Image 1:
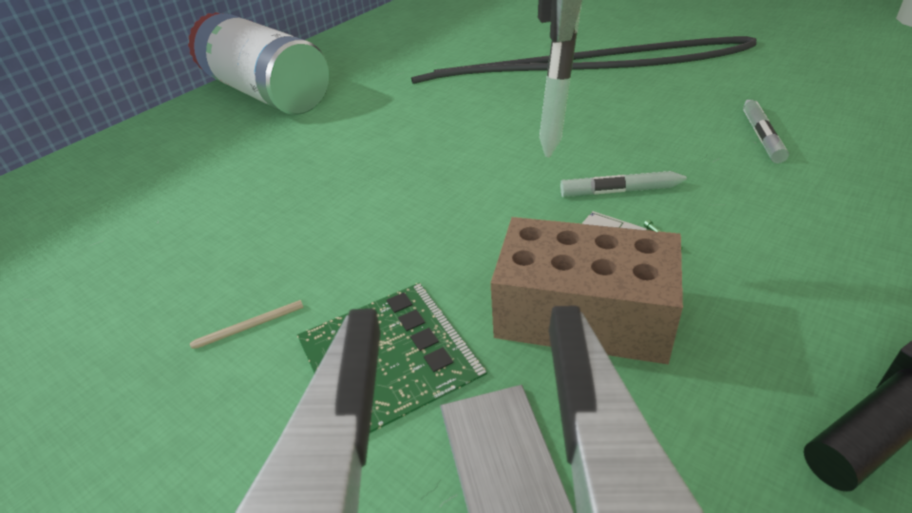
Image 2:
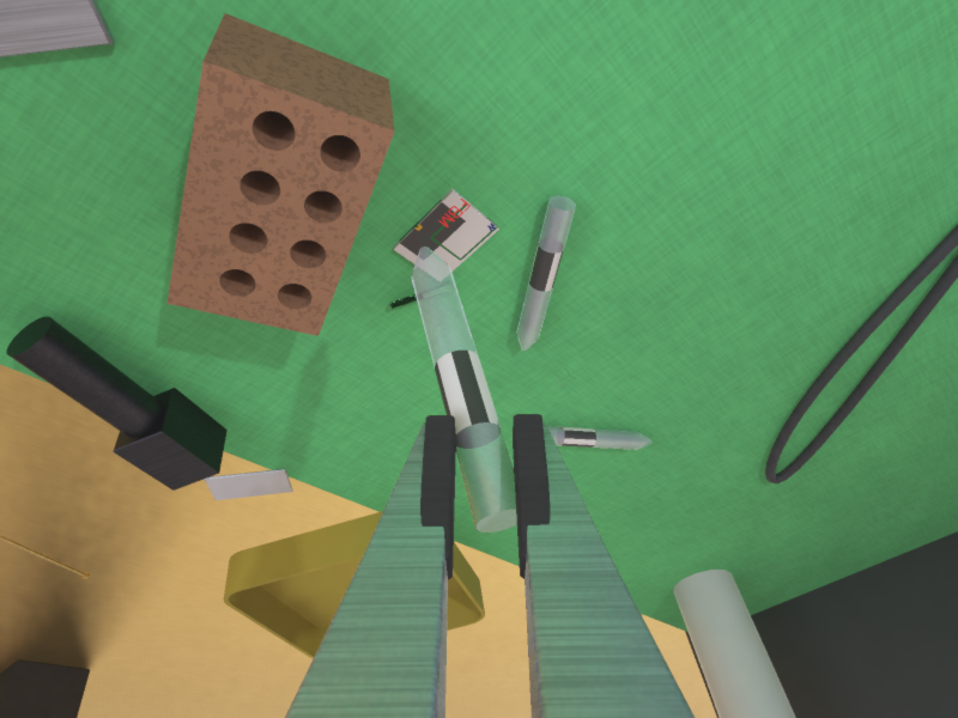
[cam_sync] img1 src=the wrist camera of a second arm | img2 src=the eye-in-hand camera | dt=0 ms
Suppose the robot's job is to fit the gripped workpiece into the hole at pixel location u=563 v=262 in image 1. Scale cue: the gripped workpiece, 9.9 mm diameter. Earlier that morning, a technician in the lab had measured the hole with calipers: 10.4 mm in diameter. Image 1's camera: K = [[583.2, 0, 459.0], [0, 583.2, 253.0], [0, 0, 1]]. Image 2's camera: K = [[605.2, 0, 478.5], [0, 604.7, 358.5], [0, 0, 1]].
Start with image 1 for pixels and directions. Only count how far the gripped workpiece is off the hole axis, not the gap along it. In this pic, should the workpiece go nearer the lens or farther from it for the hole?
Nearer
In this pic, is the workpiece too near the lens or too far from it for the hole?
Too far
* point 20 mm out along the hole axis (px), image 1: [565, 226]
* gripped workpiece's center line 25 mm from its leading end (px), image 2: [445, 324]
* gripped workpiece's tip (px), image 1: [547, 156]
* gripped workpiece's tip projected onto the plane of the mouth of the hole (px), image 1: [546, 205]
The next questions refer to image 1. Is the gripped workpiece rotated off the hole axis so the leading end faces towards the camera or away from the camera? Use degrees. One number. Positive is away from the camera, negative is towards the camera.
-8
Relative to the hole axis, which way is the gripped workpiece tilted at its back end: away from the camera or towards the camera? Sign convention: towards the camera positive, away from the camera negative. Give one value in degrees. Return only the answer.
-8
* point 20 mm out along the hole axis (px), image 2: [252, 229]
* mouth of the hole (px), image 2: [260, 188]
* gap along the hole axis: 27.8 mm
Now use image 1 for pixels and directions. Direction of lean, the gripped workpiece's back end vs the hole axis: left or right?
right
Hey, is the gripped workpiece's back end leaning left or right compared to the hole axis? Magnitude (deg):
6° right
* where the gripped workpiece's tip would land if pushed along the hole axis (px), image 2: [416, 193]
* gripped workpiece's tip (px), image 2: [424, 250]
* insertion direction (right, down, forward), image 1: [0.07, 0.76, 0.65]
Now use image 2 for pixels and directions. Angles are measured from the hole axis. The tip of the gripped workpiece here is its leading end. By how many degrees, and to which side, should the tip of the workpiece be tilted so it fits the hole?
7° to the right
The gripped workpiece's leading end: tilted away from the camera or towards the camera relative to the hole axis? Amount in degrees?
7° towards
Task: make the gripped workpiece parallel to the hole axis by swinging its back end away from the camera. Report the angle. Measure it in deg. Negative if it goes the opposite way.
-7
